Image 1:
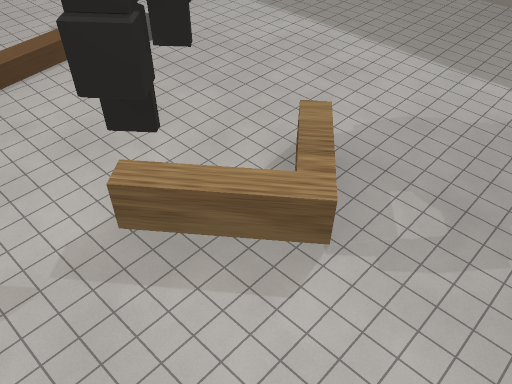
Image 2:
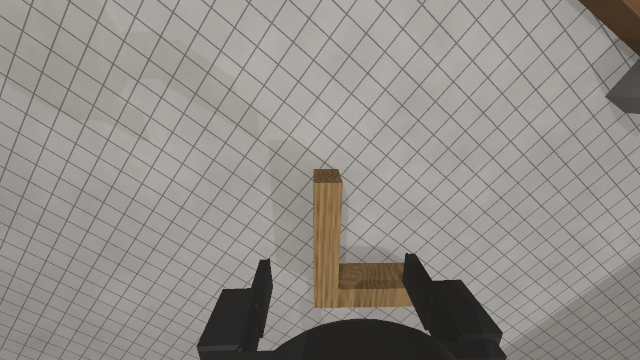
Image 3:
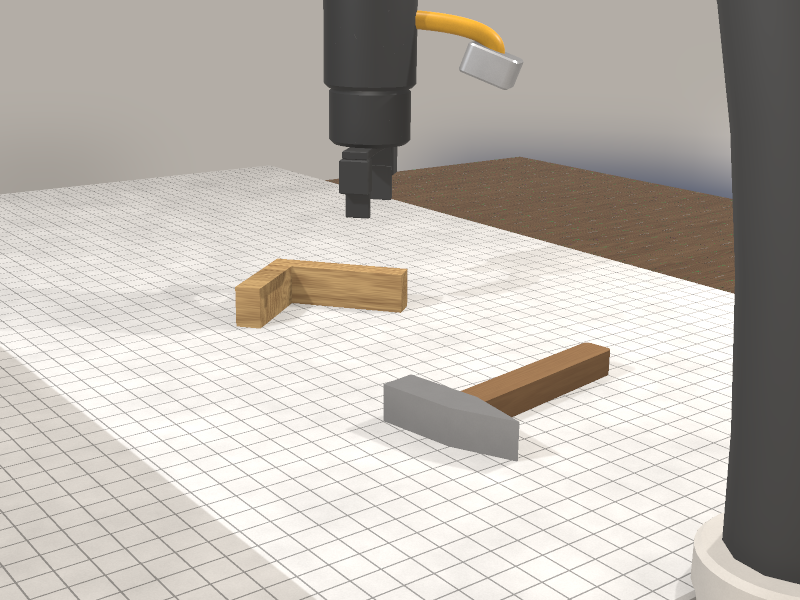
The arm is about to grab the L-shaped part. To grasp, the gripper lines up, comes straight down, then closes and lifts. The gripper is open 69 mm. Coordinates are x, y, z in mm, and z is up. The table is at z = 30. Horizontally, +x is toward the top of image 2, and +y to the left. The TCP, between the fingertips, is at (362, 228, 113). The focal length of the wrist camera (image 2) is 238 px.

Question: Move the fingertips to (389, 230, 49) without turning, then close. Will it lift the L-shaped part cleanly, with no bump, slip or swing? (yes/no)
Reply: yes
